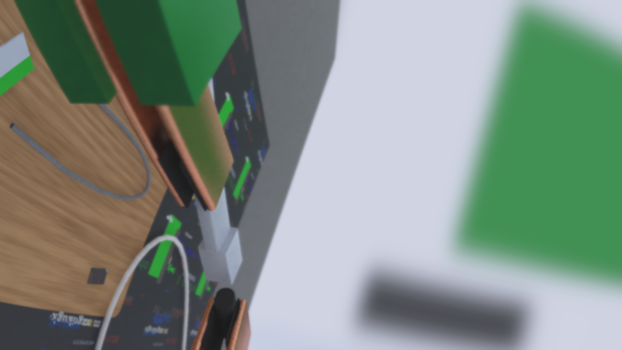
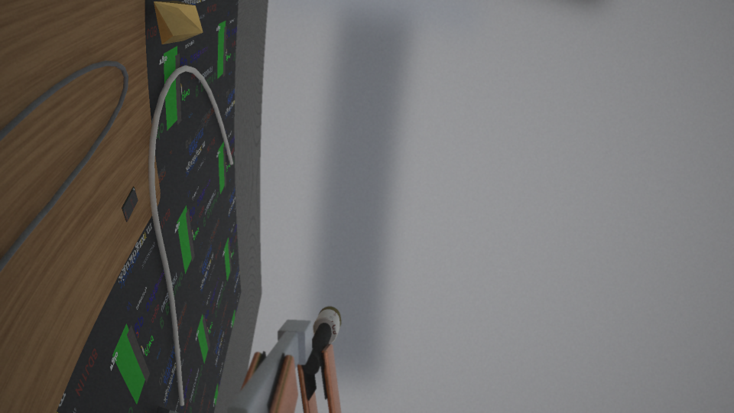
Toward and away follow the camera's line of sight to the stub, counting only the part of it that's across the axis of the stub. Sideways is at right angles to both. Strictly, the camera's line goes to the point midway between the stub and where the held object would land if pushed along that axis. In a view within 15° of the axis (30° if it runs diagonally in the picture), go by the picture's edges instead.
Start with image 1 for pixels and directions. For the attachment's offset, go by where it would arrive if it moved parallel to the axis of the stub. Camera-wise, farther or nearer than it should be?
Farther
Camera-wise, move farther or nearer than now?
Nearer
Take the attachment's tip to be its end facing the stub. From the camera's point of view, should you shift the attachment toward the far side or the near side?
The near side
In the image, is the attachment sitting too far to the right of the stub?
Yes
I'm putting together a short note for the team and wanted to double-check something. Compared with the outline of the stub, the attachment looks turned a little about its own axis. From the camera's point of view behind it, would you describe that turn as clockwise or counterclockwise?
Clockwise
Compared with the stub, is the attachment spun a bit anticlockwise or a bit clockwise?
clockwise
